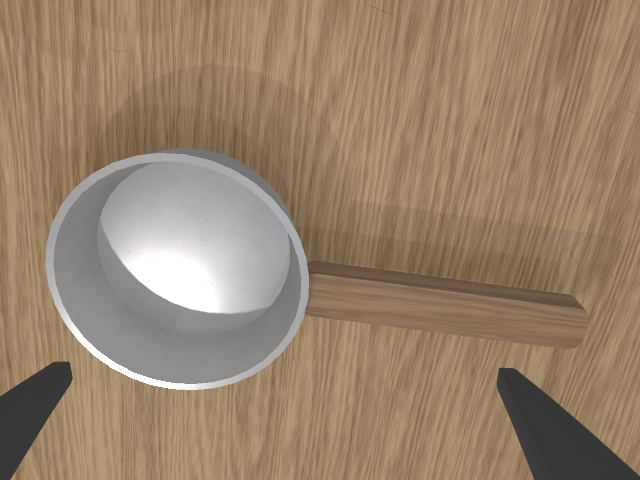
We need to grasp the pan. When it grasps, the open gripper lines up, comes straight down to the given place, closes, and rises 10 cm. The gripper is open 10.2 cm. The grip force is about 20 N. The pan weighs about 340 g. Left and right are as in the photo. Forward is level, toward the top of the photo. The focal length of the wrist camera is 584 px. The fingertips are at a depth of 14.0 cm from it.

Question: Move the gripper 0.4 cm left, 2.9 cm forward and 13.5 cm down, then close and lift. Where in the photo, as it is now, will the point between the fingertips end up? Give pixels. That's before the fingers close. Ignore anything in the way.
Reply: [296, 133]

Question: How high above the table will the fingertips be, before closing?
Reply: 1.8 cm

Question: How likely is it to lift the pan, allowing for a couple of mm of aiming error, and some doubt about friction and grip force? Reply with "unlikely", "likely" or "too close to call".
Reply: unlikely
